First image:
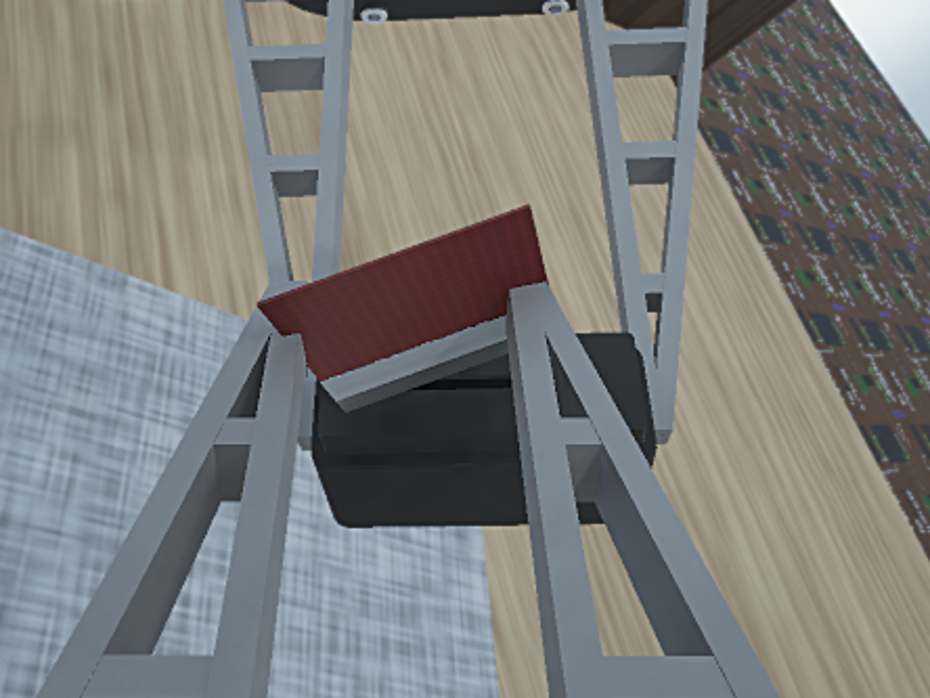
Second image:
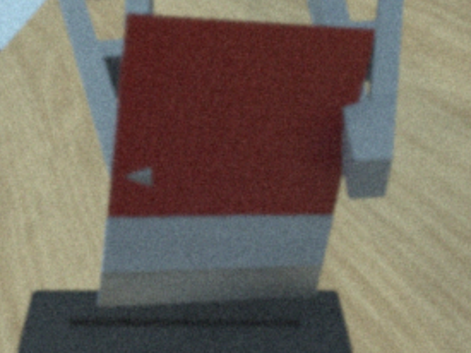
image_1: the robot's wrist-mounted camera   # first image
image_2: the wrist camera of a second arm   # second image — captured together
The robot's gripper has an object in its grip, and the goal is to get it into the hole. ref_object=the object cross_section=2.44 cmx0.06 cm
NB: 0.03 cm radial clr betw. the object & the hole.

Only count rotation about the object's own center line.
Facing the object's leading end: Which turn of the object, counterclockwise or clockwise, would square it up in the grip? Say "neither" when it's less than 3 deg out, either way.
counterclockwise

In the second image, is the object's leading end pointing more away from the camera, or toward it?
away

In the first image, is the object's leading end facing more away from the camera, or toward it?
away

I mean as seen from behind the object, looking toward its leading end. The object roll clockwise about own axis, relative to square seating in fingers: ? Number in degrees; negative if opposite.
-16

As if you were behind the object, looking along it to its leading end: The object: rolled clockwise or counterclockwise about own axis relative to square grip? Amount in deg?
counterclockwise, 16 deg
